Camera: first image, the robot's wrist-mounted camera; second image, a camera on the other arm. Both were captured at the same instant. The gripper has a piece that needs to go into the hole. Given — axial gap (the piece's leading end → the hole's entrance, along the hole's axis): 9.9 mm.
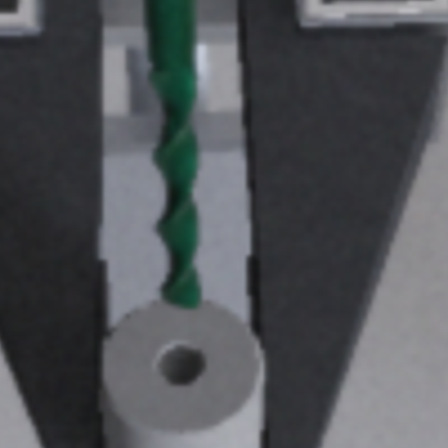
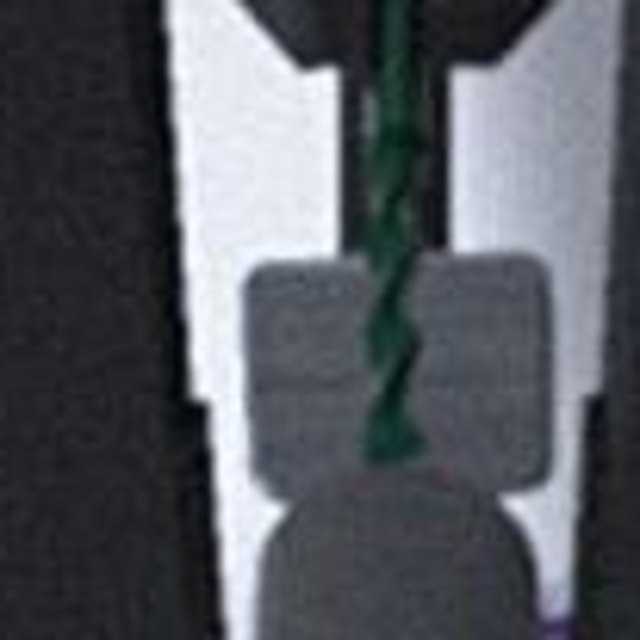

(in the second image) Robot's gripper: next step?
It's lined up and straight, so guide it straight in.
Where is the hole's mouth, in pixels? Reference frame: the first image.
(180, 363)
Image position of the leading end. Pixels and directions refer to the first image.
(179, 299)
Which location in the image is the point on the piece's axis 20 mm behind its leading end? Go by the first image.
(174, 145)
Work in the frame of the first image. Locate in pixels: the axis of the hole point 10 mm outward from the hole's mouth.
(179, 299)
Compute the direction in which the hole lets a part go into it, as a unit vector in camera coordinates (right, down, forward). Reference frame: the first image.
[0.03, 0.63, 0.78]
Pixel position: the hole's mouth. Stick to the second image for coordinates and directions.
(397, 578)
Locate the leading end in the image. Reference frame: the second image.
(396, 454)
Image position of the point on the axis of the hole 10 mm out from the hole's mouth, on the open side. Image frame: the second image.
(396, 454)
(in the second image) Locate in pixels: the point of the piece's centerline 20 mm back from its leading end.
(396, 240)
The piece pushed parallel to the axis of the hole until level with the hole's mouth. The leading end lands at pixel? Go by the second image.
(396, 577)
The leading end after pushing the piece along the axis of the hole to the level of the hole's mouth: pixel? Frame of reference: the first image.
(181, 363)
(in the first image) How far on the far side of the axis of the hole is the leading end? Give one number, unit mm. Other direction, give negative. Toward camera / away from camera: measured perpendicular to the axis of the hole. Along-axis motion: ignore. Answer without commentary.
0
